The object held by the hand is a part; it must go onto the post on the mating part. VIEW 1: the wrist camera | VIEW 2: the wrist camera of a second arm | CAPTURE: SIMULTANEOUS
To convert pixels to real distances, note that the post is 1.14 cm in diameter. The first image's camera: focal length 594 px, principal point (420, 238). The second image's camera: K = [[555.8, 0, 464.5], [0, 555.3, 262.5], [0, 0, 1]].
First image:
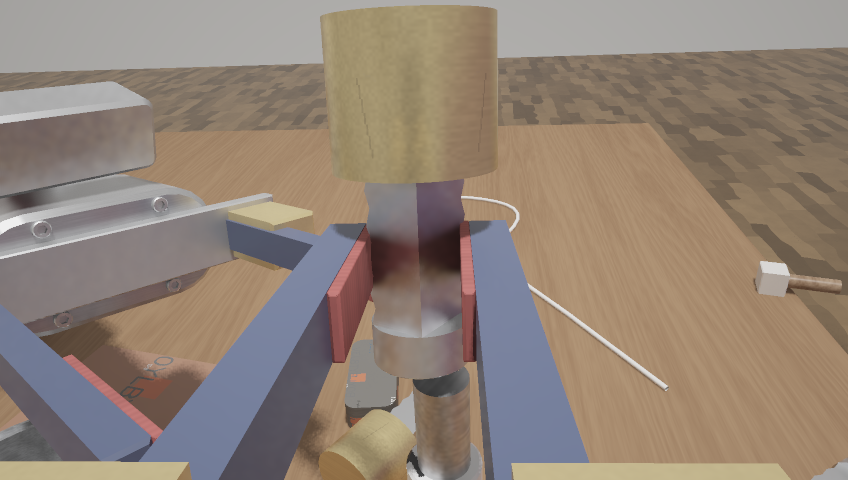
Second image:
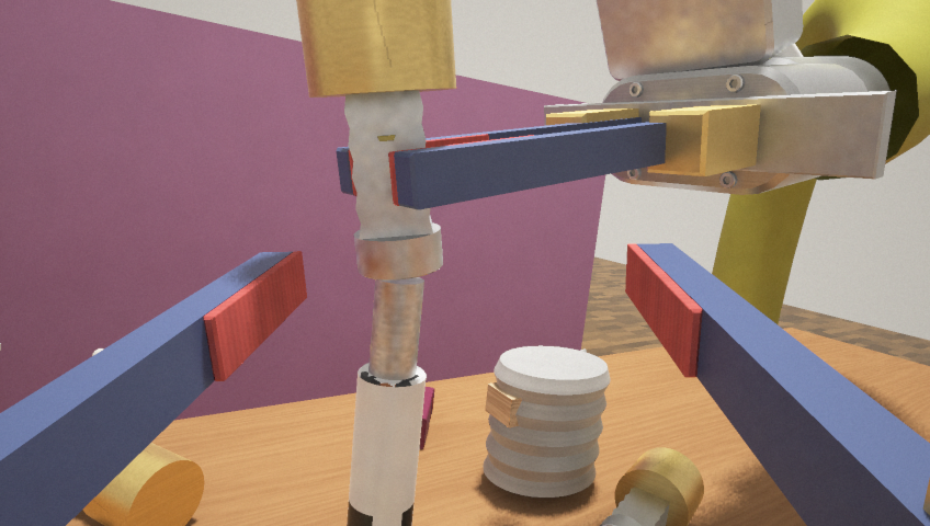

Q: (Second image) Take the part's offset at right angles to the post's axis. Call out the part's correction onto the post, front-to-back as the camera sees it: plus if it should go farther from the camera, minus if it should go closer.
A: +4.2 mm
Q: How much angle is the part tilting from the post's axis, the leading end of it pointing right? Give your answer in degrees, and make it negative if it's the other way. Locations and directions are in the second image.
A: +9.8
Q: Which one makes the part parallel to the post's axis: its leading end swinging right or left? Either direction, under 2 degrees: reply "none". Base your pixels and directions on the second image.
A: Left
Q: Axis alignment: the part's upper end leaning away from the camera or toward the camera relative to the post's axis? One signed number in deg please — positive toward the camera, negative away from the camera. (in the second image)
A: +5.9
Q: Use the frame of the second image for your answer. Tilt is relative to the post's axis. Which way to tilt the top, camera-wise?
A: Away from the camera.
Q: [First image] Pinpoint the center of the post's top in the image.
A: (440, 377)
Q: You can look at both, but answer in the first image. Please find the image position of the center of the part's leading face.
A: (422, 356)
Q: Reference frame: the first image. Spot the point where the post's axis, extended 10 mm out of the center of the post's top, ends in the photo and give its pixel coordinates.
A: (439, 336)
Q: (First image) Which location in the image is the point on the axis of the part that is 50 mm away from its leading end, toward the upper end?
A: (412, 97)
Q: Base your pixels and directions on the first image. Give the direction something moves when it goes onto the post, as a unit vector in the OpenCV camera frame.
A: [0.05, 0.89, 0.45]
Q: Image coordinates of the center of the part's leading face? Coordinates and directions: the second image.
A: (401, 267)
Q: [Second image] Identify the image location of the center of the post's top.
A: (400, 278)
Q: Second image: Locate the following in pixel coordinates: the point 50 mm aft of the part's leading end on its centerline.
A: (377, 27)
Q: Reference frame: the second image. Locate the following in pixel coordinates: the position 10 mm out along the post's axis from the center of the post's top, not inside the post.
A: (403, 236)
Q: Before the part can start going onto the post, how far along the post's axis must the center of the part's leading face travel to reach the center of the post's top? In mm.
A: 3.6 mm
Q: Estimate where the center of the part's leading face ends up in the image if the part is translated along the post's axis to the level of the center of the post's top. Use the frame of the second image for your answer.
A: (399, 282)
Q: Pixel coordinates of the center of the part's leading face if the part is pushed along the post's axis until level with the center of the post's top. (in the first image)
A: (423, 370)
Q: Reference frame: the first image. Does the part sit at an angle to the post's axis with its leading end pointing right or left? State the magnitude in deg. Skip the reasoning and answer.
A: Left, 0.7 degrees
